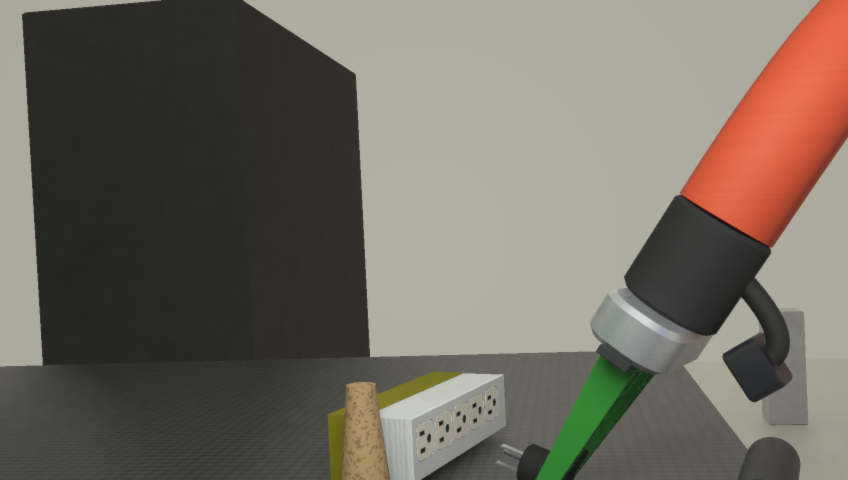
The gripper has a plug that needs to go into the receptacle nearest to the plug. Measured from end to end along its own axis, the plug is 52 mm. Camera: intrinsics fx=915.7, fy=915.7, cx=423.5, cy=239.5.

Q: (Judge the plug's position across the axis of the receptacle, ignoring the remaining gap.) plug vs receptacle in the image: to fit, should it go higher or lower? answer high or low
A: high
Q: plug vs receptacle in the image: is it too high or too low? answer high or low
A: low
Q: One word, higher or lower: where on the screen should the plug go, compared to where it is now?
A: higher
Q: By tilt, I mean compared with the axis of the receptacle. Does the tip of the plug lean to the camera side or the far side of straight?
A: It leans to the camera side, by 5°.
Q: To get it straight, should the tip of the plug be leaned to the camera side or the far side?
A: Lean it 5° to the far side.
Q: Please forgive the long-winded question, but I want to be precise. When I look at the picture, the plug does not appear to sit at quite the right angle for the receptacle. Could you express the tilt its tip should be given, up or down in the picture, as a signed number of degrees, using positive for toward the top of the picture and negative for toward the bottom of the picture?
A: -18°
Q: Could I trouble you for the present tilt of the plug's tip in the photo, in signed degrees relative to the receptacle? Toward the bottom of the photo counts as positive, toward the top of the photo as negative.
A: -18°
